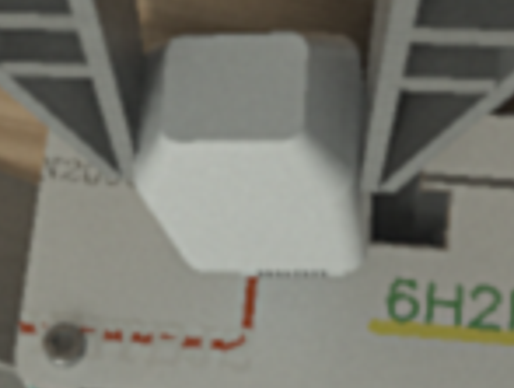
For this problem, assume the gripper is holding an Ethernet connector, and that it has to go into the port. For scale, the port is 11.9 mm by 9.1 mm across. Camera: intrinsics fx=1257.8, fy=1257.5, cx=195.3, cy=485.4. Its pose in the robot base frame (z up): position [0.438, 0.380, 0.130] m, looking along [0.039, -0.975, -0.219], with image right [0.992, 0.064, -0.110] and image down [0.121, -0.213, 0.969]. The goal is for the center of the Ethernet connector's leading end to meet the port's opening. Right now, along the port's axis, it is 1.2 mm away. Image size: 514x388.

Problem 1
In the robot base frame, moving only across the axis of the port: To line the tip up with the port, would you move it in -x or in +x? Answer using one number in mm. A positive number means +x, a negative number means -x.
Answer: 11

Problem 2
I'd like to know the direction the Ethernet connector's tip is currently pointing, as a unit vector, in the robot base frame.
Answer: [0.24, -0.96, -0.13]

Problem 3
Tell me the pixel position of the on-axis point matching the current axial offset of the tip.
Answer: [395, 211]

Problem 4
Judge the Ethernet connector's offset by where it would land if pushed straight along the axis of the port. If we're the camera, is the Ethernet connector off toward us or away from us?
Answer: toward us

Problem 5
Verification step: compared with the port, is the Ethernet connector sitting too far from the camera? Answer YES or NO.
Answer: NO

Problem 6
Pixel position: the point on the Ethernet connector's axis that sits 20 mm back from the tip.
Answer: [271, 186]

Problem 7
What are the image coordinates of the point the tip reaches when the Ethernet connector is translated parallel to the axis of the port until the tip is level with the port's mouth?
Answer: [294, 252]

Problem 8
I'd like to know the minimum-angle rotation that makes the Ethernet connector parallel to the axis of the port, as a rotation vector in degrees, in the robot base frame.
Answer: [-7, -1, -7]

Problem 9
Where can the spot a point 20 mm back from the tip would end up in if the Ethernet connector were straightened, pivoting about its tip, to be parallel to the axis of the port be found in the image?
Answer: [299, 162]

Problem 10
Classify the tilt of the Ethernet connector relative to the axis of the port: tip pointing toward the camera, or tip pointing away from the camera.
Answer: away

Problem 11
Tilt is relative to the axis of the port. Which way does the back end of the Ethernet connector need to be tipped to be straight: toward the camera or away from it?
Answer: The back end needs to be tipped away from the camera.

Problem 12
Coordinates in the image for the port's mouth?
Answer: [394, 216]

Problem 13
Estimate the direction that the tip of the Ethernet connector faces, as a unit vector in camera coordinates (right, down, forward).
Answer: [0.19, 0.11, 0.98]

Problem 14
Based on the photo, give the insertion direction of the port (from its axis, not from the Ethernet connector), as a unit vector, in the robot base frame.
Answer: [0.12, -0.99, 0.00]

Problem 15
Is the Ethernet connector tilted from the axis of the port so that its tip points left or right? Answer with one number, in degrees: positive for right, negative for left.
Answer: 7

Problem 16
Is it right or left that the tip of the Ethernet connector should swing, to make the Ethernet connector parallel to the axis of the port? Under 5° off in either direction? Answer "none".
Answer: left

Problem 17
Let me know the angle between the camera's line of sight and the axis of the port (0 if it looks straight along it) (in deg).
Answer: 26°

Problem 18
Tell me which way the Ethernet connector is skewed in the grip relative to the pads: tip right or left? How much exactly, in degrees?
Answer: right, 7°
